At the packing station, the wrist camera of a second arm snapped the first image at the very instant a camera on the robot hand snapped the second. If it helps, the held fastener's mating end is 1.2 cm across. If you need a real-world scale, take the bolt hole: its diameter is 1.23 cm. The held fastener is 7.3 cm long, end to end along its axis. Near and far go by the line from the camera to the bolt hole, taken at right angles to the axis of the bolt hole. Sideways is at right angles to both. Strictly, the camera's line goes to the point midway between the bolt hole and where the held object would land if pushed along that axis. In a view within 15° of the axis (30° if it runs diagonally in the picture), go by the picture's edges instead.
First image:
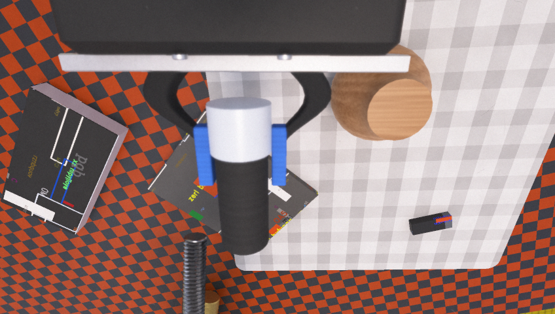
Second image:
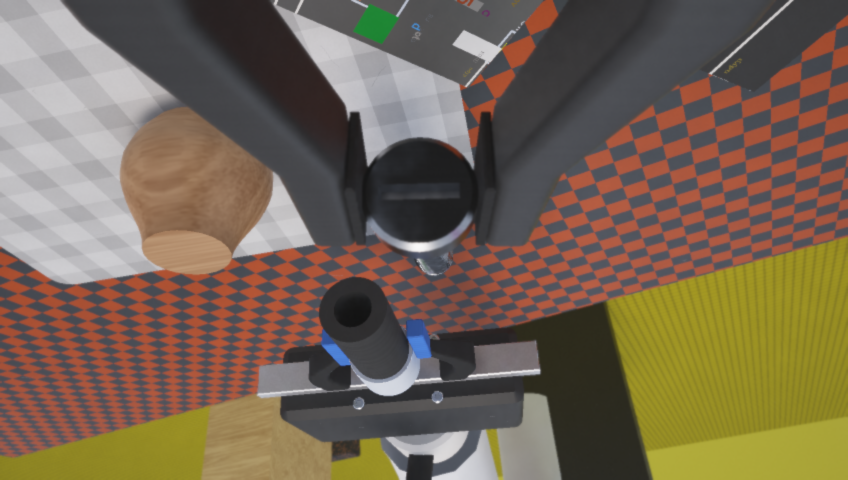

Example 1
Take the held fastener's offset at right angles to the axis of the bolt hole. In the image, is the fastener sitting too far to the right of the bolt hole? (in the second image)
Yes
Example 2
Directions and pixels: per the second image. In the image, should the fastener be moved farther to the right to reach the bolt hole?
No
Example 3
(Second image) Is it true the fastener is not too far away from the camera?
No
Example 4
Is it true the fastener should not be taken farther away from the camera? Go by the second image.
Yes
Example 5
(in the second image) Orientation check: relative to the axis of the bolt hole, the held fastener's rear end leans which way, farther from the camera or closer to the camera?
closer
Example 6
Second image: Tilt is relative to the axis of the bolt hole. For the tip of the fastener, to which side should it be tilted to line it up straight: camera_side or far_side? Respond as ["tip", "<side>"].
["tip", "camera_side"]
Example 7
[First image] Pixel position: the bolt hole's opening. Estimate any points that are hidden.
(245, 239)
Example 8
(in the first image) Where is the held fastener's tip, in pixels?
(195, 236)
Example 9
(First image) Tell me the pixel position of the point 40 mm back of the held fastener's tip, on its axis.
(193, 308)
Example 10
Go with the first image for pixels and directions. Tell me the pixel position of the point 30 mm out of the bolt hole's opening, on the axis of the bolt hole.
(247, 286)
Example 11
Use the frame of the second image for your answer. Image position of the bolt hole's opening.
(352, 308)
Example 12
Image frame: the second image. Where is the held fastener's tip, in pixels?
(434, 256)
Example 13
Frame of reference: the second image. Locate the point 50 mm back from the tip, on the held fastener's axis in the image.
(425, 219)
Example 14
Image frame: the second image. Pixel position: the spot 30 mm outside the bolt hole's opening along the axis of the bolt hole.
(326, 269)
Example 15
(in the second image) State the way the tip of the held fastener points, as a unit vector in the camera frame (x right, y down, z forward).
[0.06, 0.20, 0.98]
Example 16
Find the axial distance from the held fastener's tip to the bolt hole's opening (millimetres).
7 mm
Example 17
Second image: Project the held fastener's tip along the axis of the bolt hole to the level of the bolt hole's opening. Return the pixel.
(436, 267)
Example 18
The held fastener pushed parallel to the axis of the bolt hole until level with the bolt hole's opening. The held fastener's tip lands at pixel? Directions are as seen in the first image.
(194, 224)
